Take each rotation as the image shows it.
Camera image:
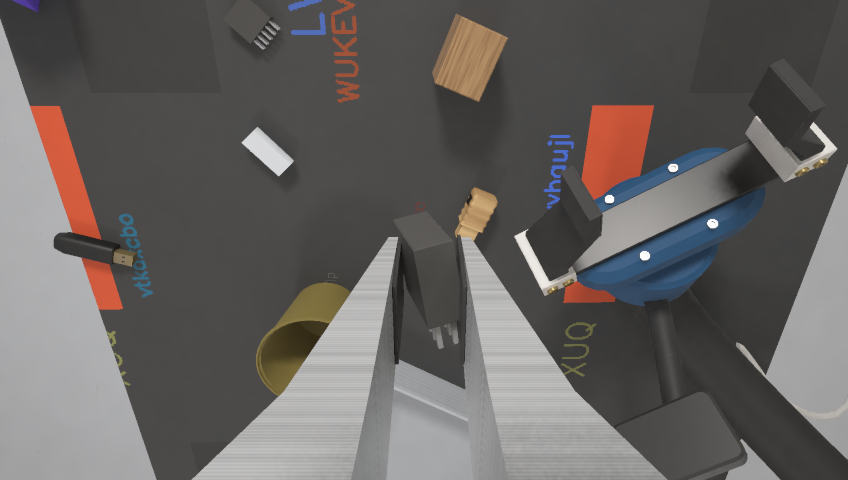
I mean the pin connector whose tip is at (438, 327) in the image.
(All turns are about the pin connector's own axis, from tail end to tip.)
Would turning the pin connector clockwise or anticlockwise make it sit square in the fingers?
clockwise
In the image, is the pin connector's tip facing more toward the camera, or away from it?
away
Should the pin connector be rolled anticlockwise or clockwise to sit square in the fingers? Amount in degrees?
clockwise, 16°
